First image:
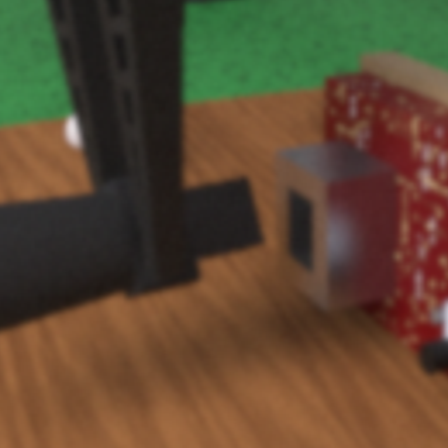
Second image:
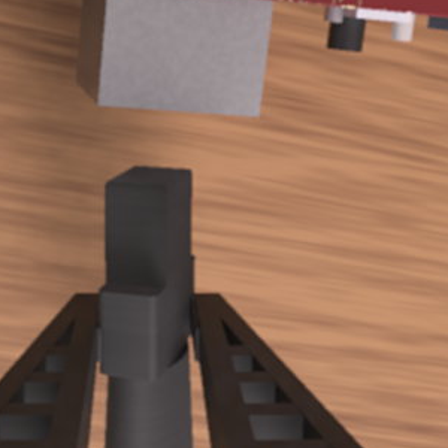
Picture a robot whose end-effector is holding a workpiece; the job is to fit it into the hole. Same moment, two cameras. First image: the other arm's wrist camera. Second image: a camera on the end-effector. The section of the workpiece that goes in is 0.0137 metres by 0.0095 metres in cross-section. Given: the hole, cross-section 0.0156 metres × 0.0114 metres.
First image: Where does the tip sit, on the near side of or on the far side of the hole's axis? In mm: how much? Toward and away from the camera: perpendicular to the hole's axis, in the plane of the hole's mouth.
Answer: near side, 1 mm
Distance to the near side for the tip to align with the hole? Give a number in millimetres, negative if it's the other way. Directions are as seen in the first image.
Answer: -1
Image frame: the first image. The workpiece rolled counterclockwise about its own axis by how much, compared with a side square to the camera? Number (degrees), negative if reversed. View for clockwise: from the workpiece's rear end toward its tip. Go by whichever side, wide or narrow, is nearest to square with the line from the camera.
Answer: +6
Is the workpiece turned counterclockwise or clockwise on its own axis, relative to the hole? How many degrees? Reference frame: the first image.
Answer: counterclockwise, 28°
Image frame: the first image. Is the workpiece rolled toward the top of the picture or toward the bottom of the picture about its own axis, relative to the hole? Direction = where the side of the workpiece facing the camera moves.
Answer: up
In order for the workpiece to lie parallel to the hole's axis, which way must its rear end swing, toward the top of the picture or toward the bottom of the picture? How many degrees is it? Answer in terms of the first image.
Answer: up, 1°
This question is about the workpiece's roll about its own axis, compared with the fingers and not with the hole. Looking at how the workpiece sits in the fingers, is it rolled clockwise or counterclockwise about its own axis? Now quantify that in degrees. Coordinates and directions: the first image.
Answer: counterclockwise, 18°
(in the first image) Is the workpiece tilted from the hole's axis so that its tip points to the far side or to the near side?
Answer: far side
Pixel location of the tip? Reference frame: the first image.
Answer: [247, 213]
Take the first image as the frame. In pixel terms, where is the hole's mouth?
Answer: [300, 229]
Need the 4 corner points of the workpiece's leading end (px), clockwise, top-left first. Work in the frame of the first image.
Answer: [229, 186], [249, 177], [265, 241], [245, 249]
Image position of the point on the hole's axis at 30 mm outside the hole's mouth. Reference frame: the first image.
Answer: [161, 256]
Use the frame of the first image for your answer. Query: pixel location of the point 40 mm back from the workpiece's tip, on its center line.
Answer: [59, 253]
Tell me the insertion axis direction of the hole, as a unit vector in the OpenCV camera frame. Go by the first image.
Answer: [0.94, -0.20, 0.29]
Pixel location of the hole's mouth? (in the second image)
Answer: [160, 98]
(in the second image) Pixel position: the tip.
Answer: [150, 174]
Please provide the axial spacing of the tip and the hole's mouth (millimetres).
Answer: 11 mm
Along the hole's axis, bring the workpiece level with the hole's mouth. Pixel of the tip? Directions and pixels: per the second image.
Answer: [157, 101]
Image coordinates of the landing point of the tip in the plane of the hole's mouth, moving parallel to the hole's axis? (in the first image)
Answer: [296, 204]
